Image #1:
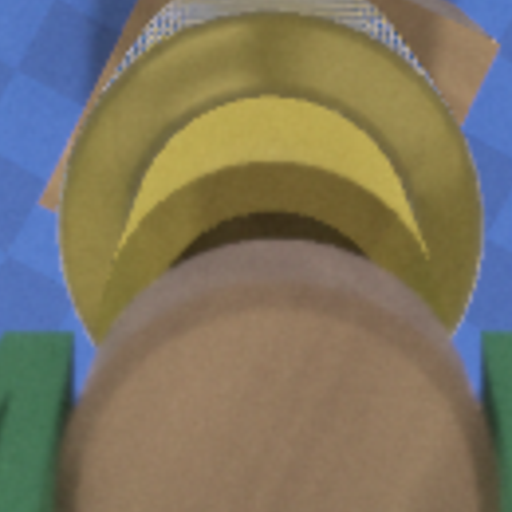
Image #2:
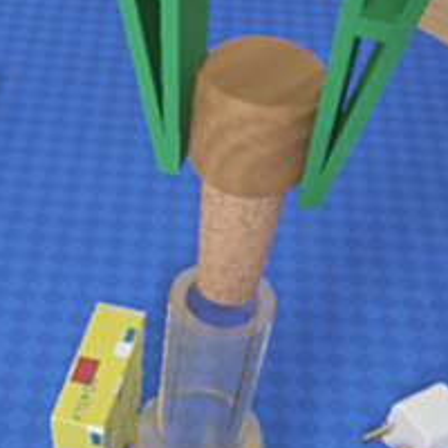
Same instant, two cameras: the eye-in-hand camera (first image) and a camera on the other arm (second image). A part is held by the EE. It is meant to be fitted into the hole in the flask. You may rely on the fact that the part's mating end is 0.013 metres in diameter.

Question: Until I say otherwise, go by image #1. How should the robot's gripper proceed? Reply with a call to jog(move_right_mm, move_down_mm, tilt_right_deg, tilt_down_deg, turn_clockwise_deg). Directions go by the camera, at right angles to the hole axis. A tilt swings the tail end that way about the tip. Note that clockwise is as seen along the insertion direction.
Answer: jog(-0.3, 0.3, 0, 0, 0)
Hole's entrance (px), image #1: (272, 336)
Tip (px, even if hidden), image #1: (277, 344)
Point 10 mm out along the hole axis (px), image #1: (272, 371)
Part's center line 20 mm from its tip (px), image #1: (277, 422)
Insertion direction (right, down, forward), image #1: [0.00, 0.05, 1.00]
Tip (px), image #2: (227, 282)
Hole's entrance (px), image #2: (222, 299)
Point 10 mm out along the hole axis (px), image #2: (230, 255)
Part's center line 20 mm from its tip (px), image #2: (245, 183)
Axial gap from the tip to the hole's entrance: 3.8 mm
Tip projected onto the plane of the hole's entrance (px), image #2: (224, 299)
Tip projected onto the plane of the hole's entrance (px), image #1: (277, 331)
